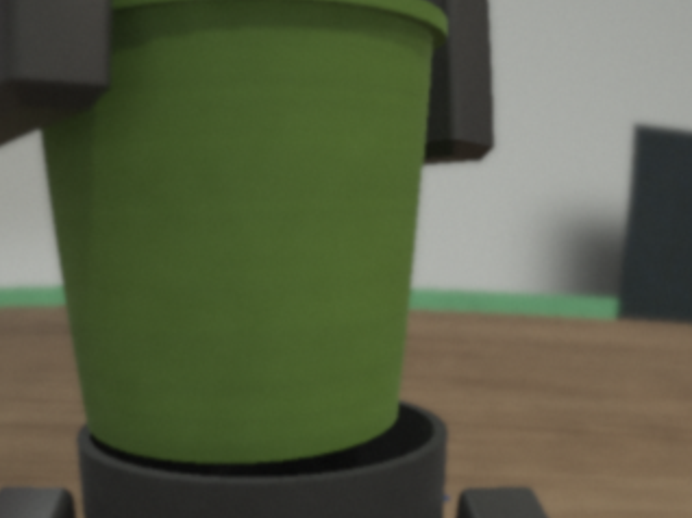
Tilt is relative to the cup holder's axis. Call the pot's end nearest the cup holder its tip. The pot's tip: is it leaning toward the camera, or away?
away

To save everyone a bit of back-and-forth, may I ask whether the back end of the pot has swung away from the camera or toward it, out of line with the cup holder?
Toward

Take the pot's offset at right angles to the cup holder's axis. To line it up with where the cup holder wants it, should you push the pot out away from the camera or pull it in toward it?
Pull in

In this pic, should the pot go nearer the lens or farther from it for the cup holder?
Nearer

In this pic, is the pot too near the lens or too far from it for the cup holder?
Too far

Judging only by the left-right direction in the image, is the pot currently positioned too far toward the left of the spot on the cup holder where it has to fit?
Yes
